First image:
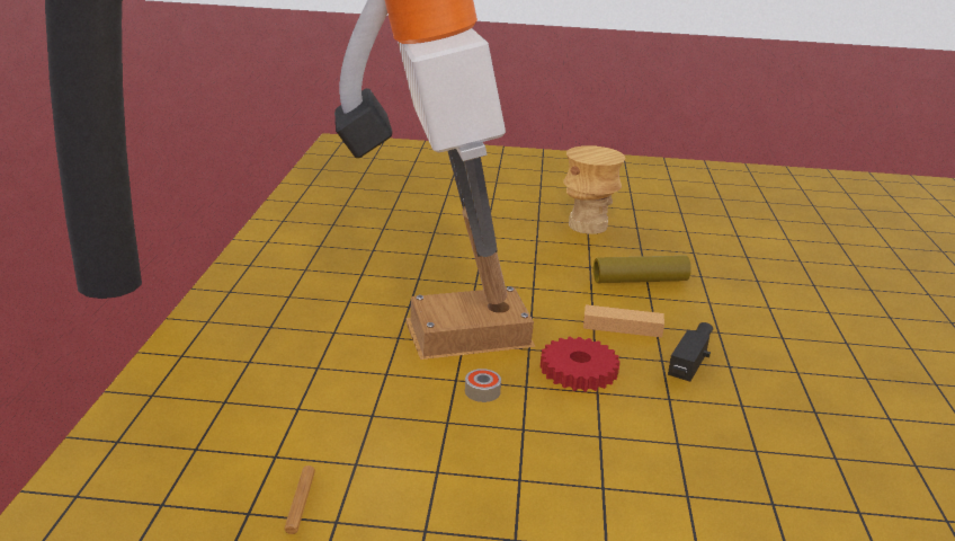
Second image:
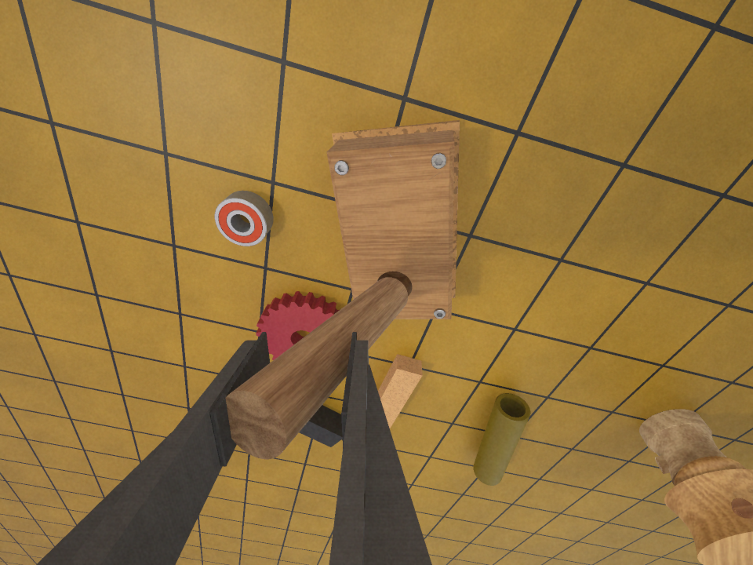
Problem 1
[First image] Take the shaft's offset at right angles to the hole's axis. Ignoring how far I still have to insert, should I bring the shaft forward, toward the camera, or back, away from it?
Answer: I should bring it back.

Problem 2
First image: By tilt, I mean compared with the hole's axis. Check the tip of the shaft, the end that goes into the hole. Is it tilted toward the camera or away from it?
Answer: Away from it

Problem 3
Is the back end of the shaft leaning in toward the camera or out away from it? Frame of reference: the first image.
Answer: toward

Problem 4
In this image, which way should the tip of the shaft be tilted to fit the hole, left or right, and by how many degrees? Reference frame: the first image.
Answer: Left, 13.1 degrees

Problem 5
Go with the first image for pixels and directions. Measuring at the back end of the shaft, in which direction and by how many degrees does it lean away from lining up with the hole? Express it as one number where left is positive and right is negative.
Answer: +13.1°

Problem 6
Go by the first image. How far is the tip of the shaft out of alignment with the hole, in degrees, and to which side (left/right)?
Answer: 13.1 degrees, right

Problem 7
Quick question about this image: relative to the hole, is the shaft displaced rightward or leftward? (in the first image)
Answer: It's displaced leftward.
